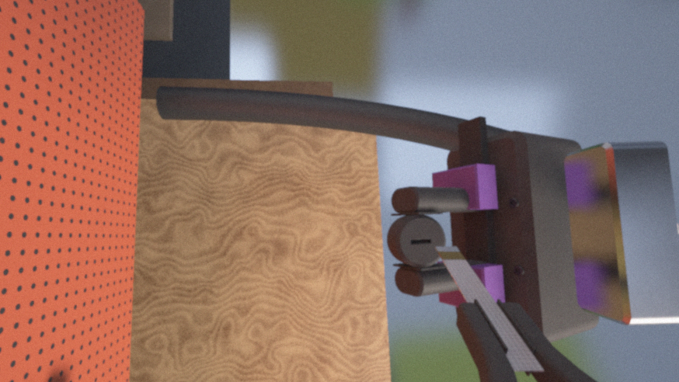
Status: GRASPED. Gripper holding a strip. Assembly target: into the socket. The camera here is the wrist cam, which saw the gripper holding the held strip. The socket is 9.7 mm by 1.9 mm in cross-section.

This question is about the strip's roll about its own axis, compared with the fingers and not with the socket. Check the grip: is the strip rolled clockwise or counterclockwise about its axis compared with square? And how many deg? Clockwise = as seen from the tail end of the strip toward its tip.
clockwise, 1°

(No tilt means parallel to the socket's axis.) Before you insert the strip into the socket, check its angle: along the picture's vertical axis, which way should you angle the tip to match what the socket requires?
Down

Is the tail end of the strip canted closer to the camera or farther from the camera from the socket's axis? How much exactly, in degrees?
closer, 4°

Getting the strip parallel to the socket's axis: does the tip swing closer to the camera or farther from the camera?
closer

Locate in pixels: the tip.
(445, 247)

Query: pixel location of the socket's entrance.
(420, 241)

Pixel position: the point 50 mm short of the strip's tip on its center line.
(506, 341)

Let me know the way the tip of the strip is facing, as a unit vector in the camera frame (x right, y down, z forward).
[0.00, -0.32, 0.95]

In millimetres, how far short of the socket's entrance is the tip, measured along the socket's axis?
22.2 mm

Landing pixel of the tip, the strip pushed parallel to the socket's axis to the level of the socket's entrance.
(423, 243)

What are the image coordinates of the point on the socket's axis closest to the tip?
(442, 244)

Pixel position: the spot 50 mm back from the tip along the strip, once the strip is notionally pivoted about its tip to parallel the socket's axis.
(538, 261)

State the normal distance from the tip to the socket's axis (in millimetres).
1.8 mm
